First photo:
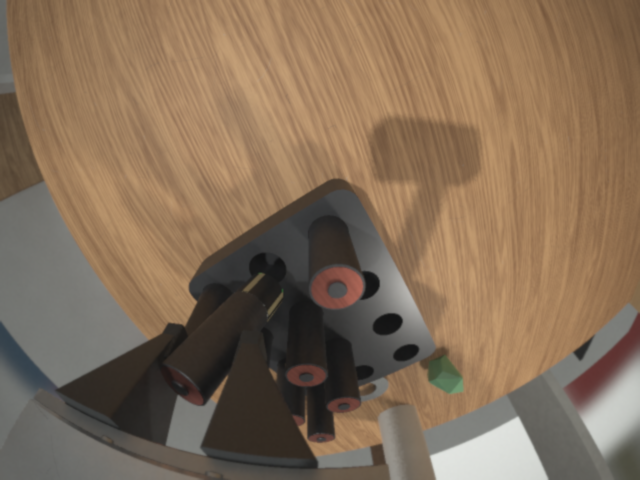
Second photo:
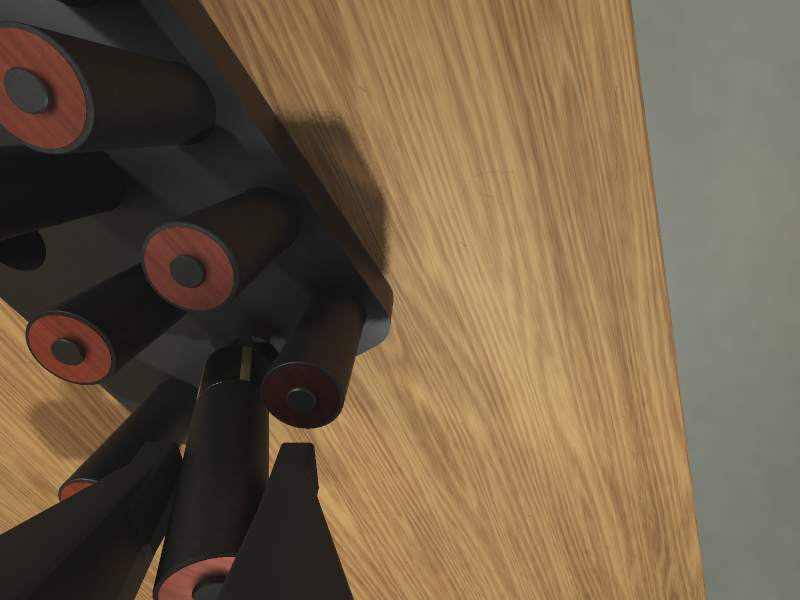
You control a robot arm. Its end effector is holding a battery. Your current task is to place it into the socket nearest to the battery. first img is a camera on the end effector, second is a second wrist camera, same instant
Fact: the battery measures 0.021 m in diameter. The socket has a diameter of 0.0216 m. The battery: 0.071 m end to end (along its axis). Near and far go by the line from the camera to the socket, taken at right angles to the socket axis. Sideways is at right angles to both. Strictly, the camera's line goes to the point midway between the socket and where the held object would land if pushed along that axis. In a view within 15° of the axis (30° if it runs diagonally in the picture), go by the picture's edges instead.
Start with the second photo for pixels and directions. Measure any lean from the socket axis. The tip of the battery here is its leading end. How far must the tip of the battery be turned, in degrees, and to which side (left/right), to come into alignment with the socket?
17 degrees, right
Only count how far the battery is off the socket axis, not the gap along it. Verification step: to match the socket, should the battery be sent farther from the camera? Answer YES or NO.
YES
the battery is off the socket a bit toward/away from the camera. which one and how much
toward, 4 mm
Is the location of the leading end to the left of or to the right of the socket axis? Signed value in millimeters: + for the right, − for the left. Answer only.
-3
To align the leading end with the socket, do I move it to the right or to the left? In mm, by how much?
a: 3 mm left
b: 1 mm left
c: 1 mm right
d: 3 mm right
d
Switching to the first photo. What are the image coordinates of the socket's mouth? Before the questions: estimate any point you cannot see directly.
(267, 269)
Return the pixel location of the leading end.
(265, 290)
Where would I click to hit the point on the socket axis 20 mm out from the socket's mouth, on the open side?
(262, 290)
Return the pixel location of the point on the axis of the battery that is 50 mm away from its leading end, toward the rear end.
(211, 352)
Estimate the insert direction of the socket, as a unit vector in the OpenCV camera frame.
[-0.05, -0.44, 0.90]
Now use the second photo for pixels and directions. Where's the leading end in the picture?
(237, 369)
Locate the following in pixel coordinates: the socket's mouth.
(253, 360)
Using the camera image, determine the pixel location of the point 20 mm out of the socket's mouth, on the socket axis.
(231, 392)
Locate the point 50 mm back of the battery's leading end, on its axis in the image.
(223, 496)
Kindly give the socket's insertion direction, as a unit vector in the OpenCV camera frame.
[0.02, -0.42, 0.91]
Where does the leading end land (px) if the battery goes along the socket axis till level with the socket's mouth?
(251, 349)
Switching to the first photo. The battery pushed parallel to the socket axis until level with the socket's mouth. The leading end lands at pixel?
(268, 276)
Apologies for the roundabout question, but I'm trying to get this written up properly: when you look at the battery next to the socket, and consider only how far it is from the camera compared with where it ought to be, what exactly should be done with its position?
Move it closer to the camera
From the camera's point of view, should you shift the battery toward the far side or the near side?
The near side
